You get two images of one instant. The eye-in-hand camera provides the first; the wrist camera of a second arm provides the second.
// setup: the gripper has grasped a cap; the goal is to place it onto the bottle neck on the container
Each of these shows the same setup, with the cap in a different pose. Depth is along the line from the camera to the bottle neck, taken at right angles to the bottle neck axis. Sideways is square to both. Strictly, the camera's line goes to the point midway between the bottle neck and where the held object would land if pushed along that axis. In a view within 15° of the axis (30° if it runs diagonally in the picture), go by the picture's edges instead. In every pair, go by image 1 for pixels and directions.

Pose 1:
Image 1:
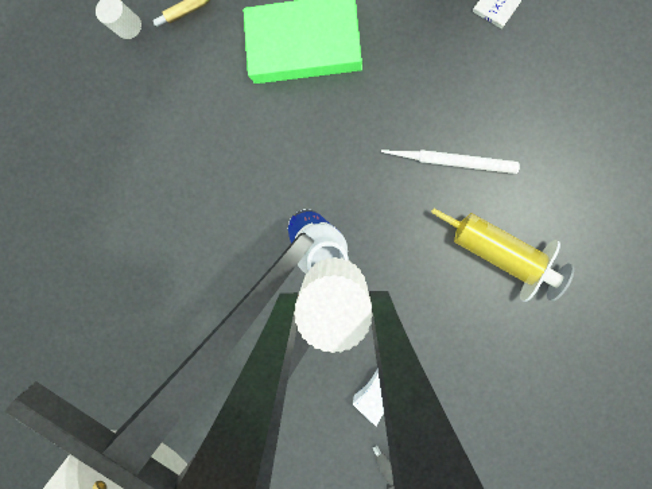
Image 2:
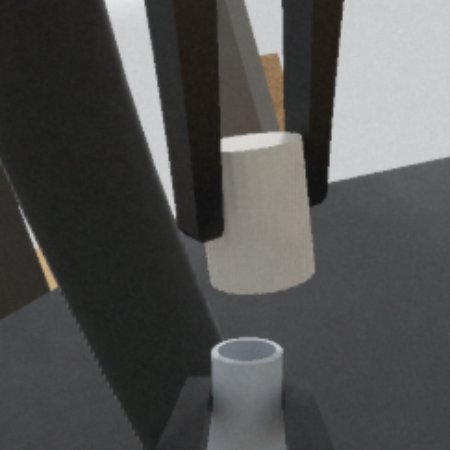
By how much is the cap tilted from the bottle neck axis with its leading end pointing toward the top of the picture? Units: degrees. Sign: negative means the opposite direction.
0

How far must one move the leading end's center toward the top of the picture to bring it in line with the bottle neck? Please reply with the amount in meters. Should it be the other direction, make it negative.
0.006
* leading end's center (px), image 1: (334, 289)

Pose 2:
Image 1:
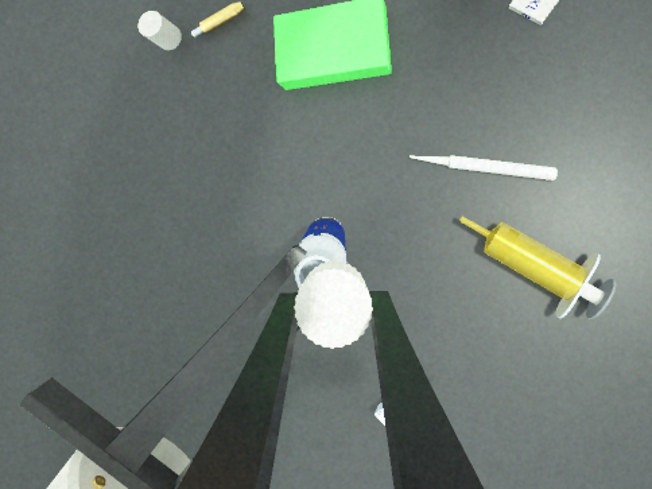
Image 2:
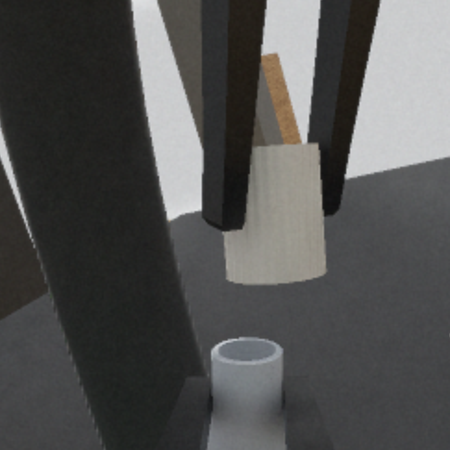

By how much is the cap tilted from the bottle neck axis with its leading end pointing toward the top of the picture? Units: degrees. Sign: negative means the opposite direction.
-6

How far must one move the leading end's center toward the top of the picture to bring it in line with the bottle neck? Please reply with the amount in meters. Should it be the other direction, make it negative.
0.002
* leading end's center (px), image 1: (334, 293)

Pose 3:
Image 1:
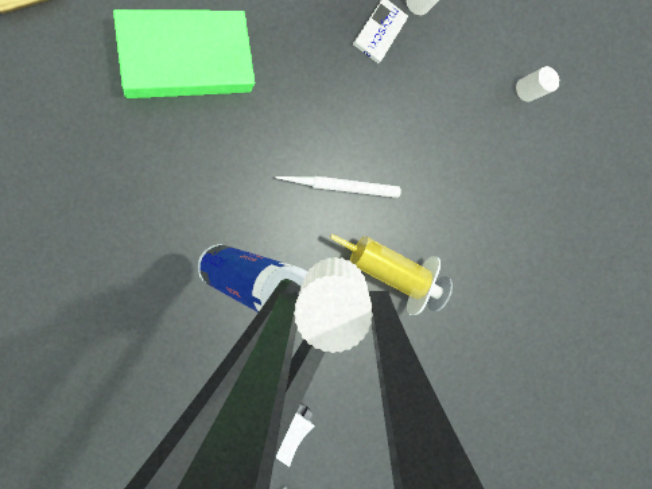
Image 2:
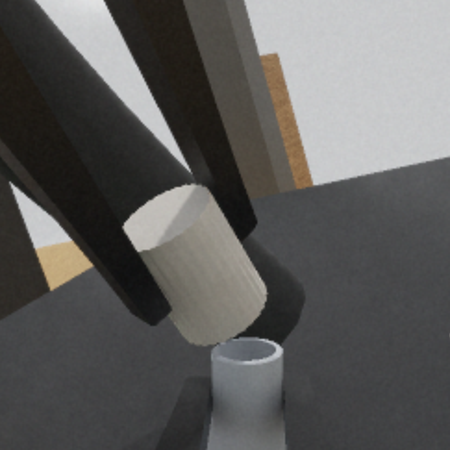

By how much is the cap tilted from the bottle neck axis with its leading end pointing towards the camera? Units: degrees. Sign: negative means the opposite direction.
-30

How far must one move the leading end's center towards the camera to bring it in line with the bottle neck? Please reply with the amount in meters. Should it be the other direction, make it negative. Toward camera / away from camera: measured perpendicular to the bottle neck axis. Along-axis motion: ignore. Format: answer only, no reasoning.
-0.004
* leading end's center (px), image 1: (334, 289)

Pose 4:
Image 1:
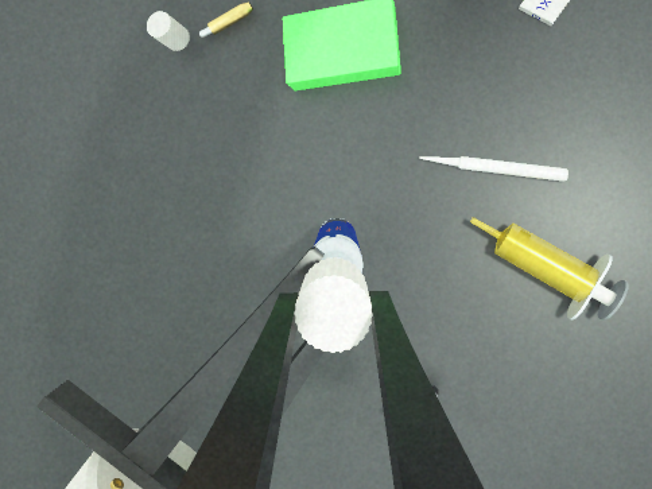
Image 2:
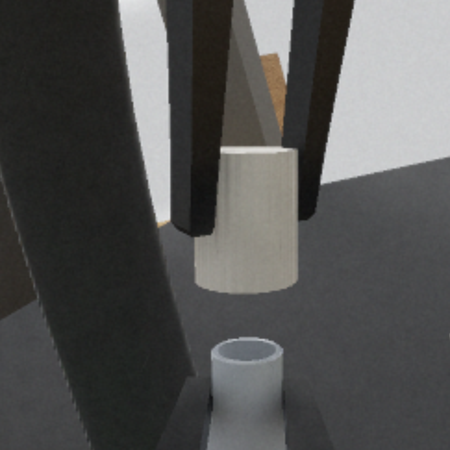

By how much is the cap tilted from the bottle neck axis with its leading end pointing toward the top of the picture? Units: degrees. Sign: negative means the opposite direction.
0

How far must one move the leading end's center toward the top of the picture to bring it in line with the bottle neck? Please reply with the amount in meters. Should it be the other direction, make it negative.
0.000
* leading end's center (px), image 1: (334, 289)

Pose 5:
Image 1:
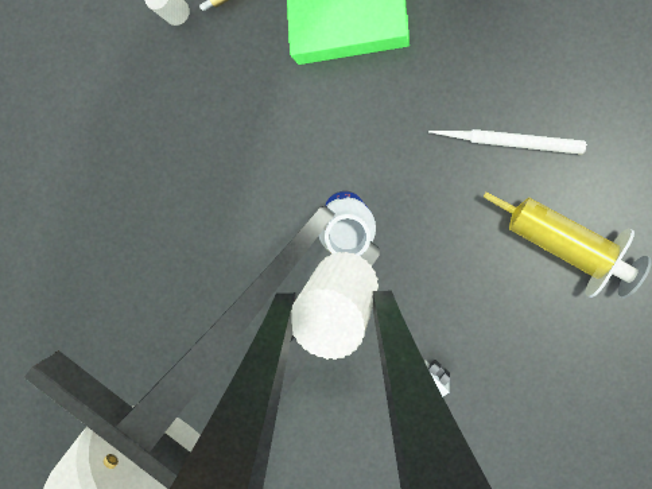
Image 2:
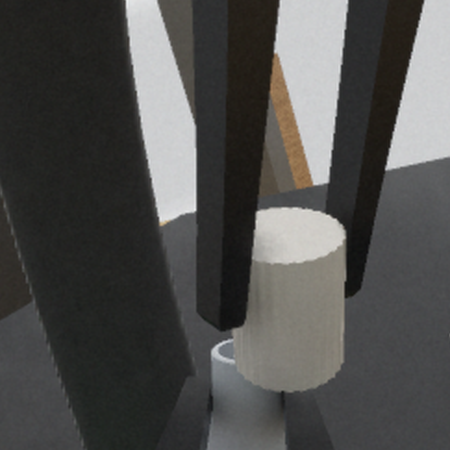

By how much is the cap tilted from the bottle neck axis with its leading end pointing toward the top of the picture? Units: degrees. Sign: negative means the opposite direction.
12

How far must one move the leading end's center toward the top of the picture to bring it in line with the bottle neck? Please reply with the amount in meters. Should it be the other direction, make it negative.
0.015
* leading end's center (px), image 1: (345, 282)

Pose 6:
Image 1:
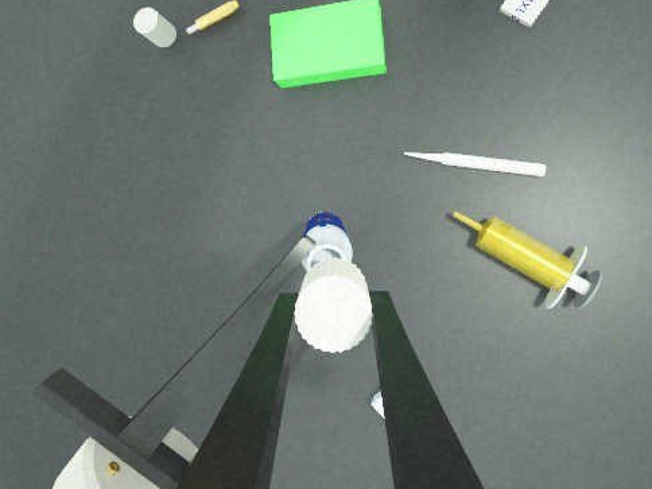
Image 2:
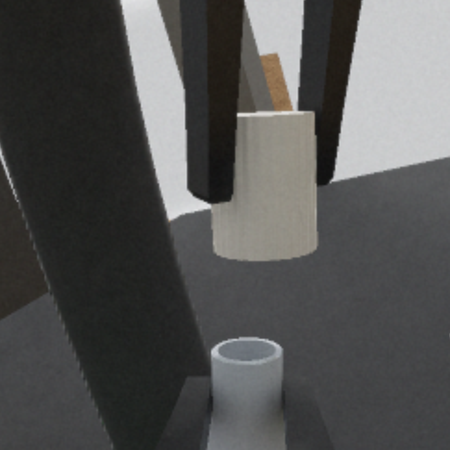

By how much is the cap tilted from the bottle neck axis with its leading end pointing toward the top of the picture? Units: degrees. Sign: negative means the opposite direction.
0

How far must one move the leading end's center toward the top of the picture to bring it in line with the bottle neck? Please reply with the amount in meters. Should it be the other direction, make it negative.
0.004
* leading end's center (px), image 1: (334, 289)
